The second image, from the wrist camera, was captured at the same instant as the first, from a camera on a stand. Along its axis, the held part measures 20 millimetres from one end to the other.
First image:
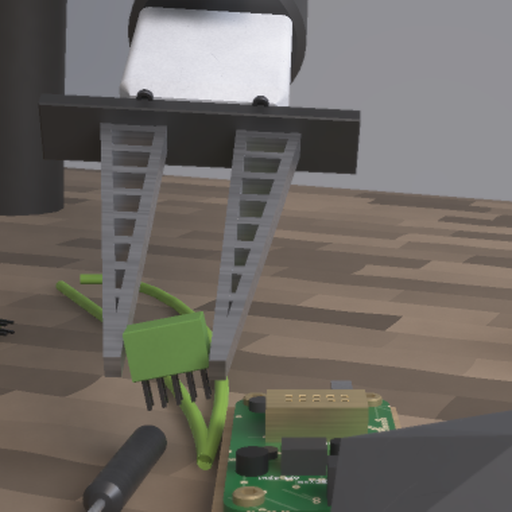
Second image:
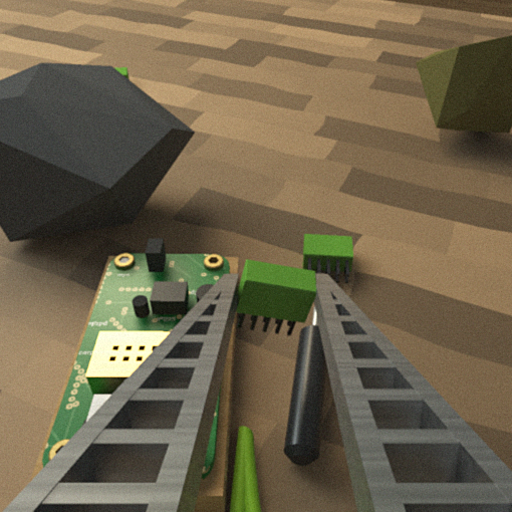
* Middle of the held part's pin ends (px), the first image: (180, 402)
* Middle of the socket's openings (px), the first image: (316, 398)
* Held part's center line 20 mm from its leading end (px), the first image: (163, 322)
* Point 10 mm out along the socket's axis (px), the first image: (317, 359)
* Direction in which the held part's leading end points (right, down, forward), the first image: [0.17, 0.97, 0.15]
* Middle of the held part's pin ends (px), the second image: (264, 325)
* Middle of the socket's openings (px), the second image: (140, 353)
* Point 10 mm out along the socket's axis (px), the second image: (134, 329)
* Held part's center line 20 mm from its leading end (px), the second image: (281, 275)
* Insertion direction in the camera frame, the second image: [-0.03, 0.75, 0.66]
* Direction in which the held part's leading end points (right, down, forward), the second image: [-0.23, 0.73, 0.64]
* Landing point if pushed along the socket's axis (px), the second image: (264, 329)
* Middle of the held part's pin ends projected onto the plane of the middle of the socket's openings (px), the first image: (180, 408)
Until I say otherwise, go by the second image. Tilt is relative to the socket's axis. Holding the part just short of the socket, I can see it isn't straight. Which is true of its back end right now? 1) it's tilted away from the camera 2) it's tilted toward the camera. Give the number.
2
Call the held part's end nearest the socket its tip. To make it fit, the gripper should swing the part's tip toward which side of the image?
Right
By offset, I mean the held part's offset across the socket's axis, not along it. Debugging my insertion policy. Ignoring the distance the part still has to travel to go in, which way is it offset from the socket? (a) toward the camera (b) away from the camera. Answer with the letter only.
b
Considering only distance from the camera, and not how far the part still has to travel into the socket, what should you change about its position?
Move it closer to the camera
